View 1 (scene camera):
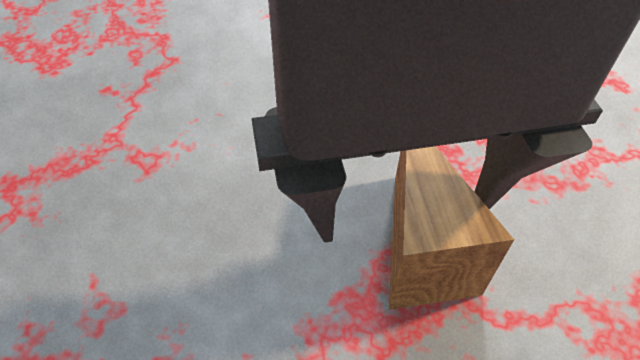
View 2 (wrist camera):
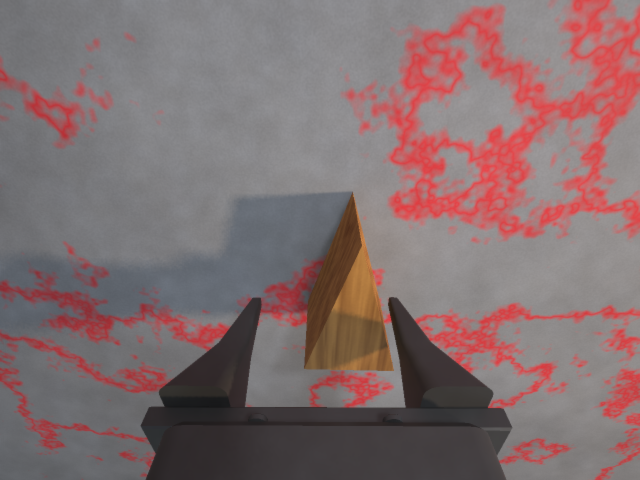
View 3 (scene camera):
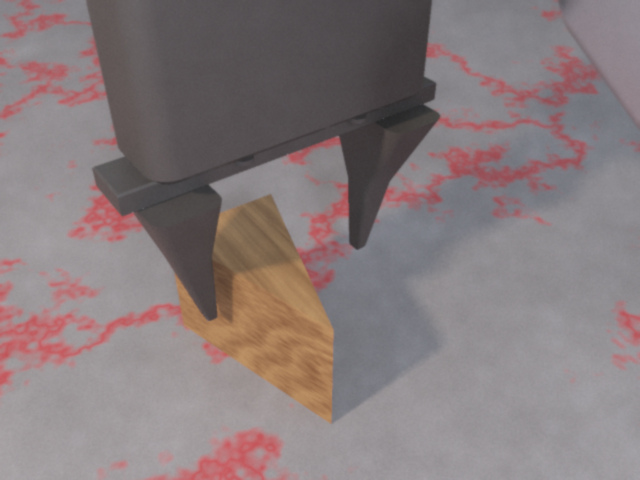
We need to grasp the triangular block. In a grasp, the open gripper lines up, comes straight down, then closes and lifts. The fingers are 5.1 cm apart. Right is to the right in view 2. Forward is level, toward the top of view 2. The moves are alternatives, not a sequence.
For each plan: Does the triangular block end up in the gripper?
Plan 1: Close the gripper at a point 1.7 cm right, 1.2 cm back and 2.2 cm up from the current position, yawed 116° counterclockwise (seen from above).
No.
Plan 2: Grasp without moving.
Yes.
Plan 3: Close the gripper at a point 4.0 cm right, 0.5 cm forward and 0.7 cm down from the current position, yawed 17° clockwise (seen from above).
No.
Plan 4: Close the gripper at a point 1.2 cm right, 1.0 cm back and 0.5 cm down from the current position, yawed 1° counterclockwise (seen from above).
Yes.
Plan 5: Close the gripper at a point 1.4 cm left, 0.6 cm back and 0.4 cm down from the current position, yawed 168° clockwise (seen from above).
No.
